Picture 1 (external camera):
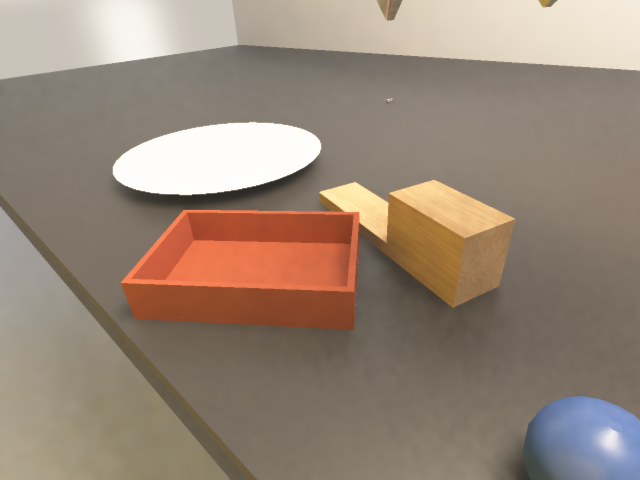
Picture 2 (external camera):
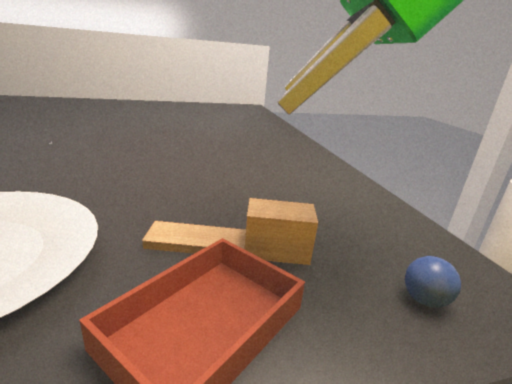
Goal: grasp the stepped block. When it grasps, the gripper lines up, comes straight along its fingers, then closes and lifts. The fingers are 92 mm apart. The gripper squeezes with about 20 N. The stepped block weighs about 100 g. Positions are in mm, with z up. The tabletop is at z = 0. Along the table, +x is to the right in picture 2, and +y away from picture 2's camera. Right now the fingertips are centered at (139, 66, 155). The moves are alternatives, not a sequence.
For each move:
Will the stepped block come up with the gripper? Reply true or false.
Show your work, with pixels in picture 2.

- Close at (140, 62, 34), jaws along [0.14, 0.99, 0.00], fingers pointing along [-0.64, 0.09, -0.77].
Open fingertips: (268, 245) and (276, 201)
Their height above the table: 34 mm
Way in: clear.
The fingers overlap it by 24 mm from their tips.
Width at the pads: 40 mm
Once gripped, the pads press on it about 5° from head-on.
Weight: about 100 g
Center of mass: (259, 232)
The pads can hold that.
Answer: true

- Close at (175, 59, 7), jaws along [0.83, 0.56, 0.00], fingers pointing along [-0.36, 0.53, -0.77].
Open fingertips: (267, 259) and (333, 236)
Their height above the table: 7 mm
Way in: clear.
The fingers overlap it by 38 mm from their tips.
They meet a corner or a slope.
That's too steep for friction to hold.
Answer: false

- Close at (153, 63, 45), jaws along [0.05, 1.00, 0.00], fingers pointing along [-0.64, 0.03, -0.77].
Open fingertips: (288, 236) and (285, 192)
Their height above the table: 45 mm
Way in: clear.
The fingers overlap it by 10 mm from their tips.
Width at the pads: 38 mm
Once gripped, the pads press on it head-on.
Weight: about 100 g
Center of mass: (259, 232)
The pads can hold that.
Answer: true

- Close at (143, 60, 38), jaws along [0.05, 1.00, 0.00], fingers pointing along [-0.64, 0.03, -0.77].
Open fingertips: (275, 244) and (275, 198)
Their height above the table: 38 mm
Way in: clear.
The fingers overlap it by 20 mm from their tips.
Width at the pads: 38 mm
Once gripped, the pads press on it head-on.
Weight: about 100 g
Center of mass: (259, 232)
The pads can hold that.
Answer: true

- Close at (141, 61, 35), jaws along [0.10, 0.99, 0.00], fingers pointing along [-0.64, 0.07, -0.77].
Open fingertips: (270, 246) and (275, 200)
Their height above the table: 35 mm
Way in: clear.
The fingers overlap it by 23 mm from their tips.
Width at the pads: 39 mm
Once gripped, the pads press on it head-on.
Weight: about 100 g
Center of mass: (259, 232)
The pads can hold that.
Answer: true

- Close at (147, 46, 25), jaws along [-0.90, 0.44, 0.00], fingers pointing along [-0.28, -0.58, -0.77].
Open fingertips: (238, 223) and (324, 252)
Their height above the table: 25 mm
Way in: clear.
The fingers overlap it by 36 mm from their tips.
Width at the pads: 76 mm
Once gripped, the pads press on it head-on.
Weight: about 100 g
Center of mass: (259, 232)
The pads can hold that.
Answer: true
